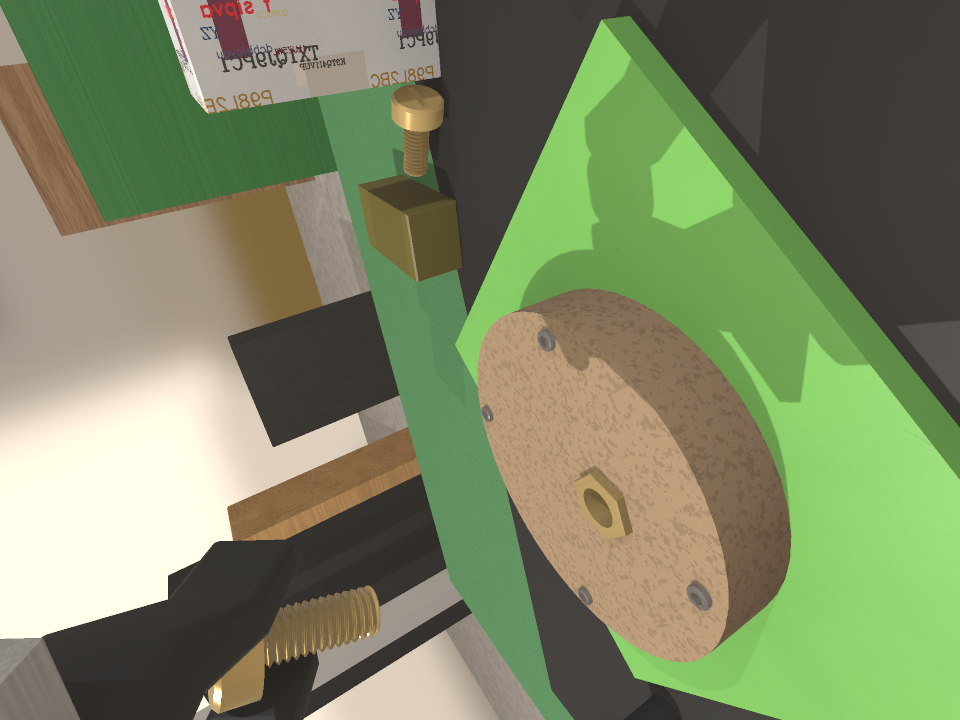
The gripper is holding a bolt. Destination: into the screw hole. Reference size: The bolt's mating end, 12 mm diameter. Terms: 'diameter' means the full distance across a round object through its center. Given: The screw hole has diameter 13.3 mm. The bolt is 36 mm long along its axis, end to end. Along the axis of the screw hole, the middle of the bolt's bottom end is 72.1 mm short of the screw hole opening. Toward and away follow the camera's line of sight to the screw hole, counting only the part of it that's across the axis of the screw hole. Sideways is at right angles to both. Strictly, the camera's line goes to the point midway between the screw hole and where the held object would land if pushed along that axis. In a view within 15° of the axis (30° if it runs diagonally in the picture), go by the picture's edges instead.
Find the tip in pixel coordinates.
(372, 610)
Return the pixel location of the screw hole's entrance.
(597, 507)
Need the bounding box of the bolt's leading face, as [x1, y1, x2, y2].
[364, 585, 381, 635]
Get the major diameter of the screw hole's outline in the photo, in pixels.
45 px
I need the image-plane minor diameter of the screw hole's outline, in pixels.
19 px
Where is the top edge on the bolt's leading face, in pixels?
(368, 585)
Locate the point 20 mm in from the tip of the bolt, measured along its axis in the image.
(288, 632)
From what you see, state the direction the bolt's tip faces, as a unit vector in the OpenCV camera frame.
[0.85, 0.00, 0.53]
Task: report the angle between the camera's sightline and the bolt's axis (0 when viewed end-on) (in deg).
71.4°
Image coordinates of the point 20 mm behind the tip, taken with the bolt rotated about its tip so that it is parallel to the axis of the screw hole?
(292, 656)
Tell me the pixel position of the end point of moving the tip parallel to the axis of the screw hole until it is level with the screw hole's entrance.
(595, 481)
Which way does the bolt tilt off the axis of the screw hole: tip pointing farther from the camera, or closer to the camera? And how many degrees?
farther, 17.5°
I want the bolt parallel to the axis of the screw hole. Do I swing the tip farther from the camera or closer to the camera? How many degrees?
closer, 17.5°
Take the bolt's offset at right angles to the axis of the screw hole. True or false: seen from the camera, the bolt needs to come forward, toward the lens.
False
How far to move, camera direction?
8.1 mm away from the camera.
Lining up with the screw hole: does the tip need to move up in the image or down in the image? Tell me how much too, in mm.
down, 6.9 mm
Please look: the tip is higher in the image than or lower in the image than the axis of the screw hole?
higher
